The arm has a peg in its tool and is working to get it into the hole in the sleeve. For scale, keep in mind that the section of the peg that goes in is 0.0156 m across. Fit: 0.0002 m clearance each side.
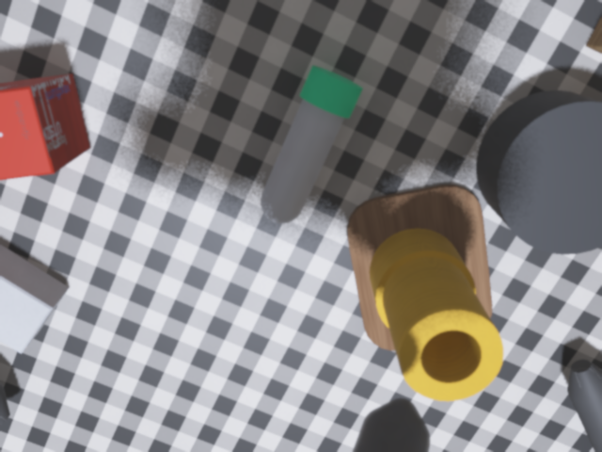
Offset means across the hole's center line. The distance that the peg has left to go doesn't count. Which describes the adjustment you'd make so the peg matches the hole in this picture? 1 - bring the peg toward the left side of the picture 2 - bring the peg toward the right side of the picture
2
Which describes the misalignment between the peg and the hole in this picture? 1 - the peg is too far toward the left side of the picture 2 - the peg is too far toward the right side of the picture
1
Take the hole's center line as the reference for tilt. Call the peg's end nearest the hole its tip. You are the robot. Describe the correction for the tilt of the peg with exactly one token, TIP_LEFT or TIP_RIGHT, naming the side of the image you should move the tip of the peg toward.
TIP_LEFT
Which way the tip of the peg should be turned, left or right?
It should be turned to the left.
